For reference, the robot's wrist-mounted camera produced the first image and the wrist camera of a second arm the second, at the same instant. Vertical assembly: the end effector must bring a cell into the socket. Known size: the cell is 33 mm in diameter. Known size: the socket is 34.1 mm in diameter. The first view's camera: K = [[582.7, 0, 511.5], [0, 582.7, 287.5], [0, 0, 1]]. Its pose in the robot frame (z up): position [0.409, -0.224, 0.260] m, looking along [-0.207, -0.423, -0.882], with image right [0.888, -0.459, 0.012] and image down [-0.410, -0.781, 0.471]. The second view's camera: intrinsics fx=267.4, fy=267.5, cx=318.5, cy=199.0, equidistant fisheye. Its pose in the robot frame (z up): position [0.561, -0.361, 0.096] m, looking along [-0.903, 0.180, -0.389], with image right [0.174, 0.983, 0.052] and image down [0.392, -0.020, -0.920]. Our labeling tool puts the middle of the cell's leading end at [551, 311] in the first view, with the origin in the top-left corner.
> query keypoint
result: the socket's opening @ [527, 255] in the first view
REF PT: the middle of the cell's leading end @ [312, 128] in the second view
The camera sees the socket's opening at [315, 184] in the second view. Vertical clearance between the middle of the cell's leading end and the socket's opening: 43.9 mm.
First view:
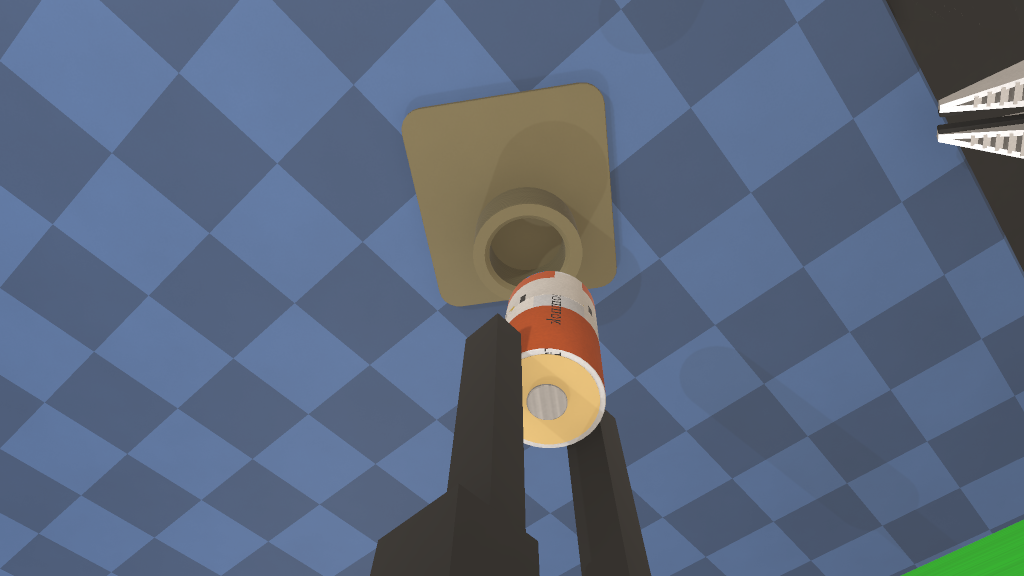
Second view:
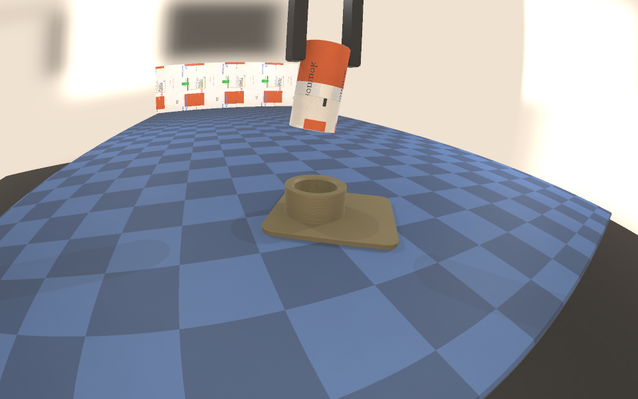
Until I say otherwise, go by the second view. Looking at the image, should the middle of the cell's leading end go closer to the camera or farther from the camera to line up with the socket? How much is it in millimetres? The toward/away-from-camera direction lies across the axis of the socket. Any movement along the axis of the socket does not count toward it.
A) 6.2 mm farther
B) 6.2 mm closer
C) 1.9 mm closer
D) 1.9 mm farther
A
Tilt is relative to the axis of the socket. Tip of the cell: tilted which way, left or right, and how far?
7° to the left
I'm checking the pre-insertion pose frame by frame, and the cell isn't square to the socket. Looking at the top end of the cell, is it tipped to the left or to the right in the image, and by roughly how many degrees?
To the right, about 7°
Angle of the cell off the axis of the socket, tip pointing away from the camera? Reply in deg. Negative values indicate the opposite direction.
-3
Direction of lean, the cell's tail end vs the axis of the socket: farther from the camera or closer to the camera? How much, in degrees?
Farther, 3°
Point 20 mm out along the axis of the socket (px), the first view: [529, 276]
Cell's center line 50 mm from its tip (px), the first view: [547, 380]
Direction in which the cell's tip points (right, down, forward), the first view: [0.08, -0.38, 0.92]
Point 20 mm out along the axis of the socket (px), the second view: [317, 159]
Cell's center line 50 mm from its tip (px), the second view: [324, 60]
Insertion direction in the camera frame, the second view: [-0.05, 0.92, 0.39]
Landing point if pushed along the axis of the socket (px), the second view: [309, 186]
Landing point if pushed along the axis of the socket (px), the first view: [544, 261]
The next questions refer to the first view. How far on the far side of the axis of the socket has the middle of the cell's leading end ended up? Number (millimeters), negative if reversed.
3.7
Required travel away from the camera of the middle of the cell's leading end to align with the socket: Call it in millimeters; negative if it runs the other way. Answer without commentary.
-3.7
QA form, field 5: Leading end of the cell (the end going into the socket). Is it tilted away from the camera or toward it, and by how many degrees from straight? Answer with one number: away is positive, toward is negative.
7°
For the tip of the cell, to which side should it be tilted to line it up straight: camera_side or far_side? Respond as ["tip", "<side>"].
["tip", "camera_side"]
